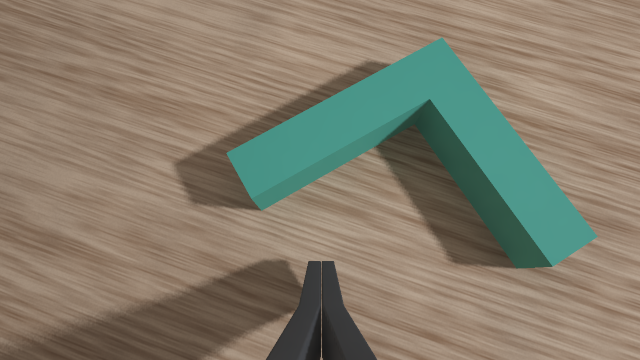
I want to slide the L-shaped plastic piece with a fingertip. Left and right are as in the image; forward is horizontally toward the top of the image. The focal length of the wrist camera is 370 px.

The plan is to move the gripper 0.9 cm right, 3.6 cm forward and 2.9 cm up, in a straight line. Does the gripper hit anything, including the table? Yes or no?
No
